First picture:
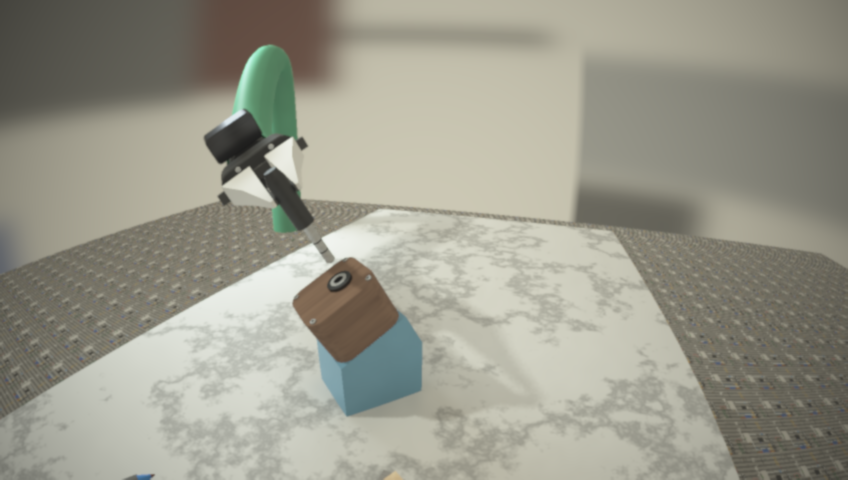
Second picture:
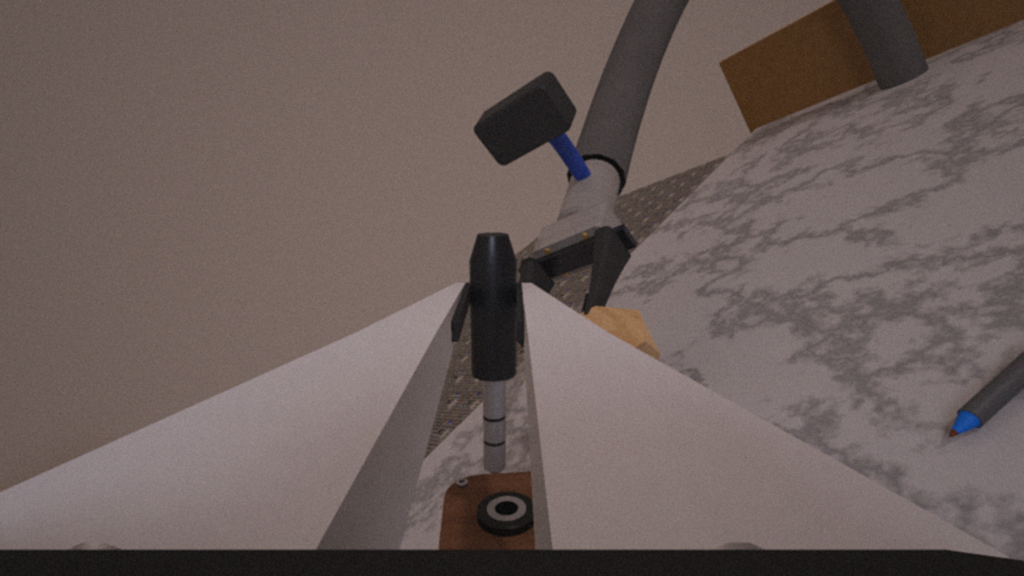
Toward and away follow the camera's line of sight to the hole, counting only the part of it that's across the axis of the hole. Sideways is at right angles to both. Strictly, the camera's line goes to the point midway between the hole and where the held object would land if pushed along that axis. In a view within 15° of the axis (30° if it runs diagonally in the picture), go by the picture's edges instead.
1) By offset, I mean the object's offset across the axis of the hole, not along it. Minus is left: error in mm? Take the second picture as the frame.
-3 mm
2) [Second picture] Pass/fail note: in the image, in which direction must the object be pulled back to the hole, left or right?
Right
